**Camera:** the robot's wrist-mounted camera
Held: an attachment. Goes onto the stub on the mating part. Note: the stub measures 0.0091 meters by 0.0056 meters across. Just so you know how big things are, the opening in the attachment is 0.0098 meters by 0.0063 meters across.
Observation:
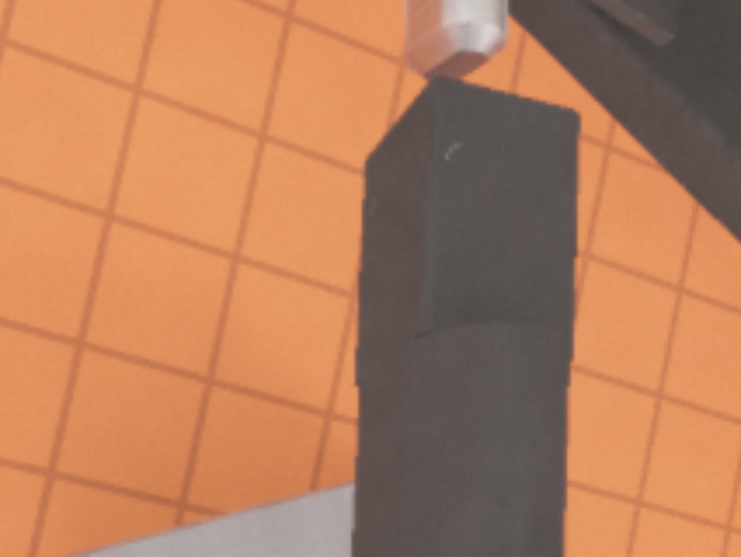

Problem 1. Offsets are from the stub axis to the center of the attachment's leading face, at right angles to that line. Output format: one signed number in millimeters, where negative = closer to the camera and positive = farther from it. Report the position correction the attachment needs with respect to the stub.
-2.3
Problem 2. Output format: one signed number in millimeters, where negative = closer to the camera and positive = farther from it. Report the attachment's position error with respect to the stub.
2.3
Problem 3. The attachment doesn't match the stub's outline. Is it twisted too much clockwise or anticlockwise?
anticlockwise
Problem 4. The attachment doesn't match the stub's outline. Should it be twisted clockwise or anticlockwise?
clockwise
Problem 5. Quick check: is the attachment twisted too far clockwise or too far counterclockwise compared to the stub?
counterclockwise
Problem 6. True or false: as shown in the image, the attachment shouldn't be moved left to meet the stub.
False
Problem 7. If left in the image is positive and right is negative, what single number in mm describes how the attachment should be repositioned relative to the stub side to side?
+1.0 mm
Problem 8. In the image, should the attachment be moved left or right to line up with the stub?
Left
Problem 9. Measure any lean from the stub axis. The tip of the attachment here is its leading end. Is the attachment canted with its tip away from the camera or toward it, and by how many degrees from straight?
Tip away from the camera, 2°
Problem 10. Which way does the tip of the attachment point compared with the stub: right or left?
Right
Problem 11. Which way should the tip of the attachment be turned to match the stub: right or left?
Left
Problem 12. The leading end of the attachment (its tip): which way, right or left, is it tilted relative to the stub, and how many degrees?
Right, 2°
